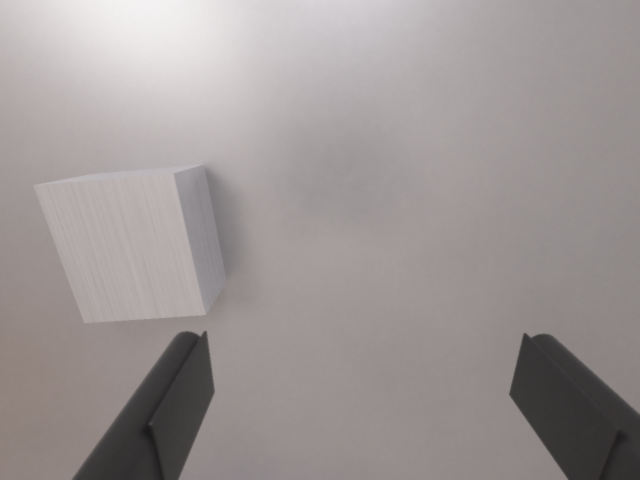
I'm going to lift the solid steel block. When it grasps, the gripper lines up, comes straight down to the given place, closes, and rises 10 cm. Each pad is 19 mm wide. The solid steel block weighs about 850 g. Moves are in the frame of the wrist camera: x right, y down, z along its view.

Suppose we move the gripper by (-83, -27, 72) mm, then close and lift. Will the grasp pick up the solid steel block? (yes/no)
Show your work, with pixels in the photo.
Open fingertips: (87, 247) and (248, 248)
Their height above the table: 11 mm
Way in: clear.
The fingers overlap it by 21 mm from their tips.
Width at the pads: 55 mm
Once gripped, the pads press on it head-on.
Weight: about 850 g
Center of mass: (145, 241), 5 mm horizontally from the middle of where it's gripped
The pads can hold that.
Answer: yes
